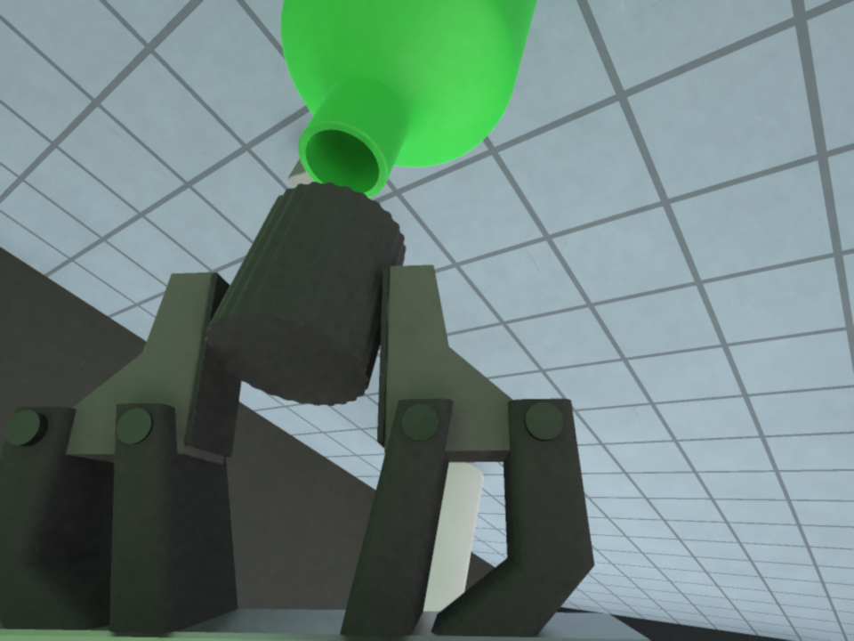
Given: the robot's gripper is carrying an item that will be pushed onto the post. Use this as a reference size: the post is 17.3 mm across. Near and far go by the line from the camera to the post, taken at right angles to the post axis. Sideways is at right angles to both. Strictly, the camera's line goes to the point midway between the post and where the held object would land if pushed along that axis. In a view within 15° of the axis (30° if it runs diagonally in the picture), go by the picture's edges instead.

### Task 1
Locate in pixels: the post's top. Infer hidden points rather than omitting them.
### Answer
[342, 163]

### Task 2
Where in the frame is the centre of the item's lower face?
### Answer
[338, 238]

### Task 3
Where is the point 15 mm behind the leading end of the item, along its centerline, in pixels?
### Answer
[311, 305]

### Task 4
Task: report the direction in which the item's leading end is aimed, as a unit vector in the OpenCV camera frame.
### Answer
[0.18, -0.79, 0.59]

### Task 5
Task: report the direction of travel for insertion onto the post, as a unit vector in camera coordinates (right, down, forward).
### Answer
[0.24, -0.79, 0.57]

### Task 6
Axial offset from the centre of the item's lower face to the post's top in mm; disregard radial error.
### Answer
15.0 mm

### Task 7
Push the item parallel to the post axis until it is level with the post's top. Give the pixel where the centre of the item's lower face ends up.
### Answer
[365, 182]

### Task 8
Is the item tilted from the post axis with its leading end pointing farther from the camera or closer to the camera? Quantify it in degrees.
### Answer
2.1° farther

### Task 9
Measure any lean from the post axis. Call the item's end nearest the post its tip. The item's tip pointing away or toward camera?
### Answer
away

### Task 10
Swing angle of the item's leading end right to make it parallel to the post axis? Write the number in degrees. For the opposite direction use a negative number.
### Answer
+2.7

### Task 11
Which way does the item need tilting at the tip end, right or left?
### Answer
Right

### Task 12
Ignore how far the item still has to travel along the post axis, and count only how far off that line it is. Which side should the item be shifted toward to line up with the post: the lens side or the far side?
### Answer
the lens side

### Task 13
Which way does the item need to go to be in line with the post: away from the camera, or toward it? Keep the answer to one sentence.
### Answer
It needs to go toward the camera.

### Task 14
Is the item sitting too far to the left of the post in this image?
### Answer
No

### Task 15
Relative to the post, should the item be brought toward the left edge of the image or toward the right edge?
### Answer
It should be brought toward the left edge.
